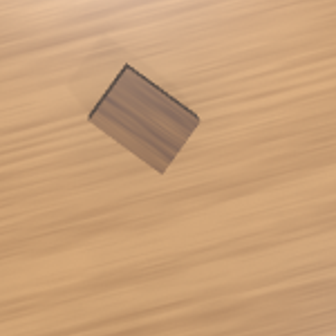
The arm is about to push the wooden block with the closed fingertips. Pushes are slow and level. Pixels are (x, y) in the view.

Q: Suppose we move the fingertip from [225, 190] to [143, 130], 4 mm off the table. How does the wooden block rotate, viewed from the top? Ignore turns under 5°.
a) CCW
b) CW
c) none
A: b
